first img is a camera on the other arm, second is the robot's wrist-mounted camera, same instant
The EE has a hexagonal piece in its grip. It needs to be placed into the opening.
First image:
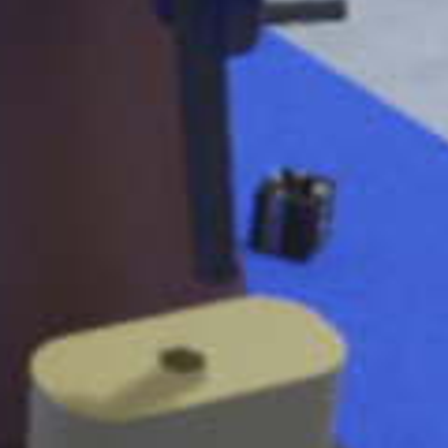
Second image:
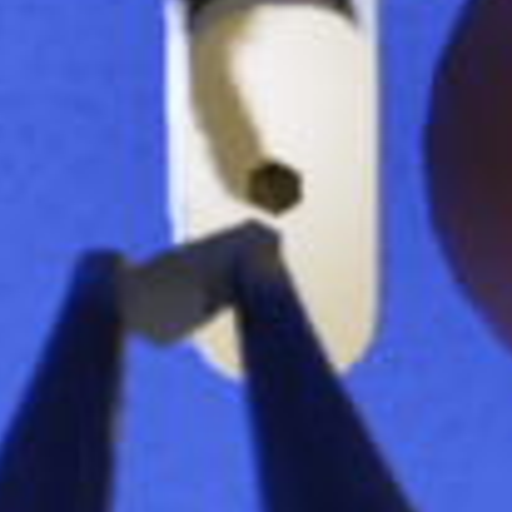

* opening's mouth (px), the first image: [181, 359]
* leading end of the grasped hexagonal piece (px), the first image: [216, 269]
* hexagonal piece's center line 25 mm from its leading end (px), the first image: [207, 150]
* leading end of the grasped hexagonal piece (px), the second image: [255, 249]
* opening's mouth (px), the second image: [275, 188]
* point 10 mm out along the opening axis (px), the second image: [280, 209]
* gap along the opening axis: 18.9 mm
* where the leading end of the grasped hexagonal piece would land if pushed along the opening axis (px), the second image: [249, 206]
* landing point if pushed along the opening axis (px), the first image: [205, 368]
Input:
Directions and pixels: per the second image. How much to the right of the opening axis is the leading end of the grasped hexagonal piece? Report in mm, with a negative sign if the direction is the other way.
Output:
-3.9
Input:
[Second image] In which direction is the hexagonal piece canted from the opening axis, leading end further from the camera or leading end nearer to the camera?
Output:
further
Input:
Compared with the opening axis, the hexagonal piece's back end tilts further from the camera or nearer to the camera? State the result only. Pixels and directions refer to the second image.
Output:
nearer
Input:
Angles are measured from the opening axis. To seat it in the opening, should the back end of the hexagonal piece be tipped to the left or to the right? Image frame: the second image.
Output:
right
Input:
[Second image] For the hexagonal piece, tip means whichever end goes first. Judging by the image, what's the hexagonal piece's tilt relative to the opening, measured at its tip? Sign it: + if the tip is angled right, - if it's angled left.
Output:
7°
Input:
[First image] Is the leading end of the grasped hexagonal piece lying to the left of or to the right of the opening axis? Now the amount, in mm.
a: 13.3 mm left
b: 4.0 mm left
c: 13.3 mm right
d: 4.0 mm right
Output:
d
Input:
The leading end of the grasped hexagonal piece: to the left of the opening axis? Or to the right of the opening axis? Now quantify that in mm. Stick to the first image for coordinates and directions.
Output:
right, 4.0 mm
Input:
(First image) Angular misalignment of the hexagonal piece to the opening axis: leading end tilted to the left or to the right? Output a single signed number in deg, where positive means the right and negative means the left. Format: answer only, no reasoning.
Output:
7
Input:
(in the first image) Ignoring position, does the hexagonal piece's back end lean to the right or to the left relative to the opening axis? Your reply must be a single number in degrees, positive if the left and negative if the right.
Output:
7
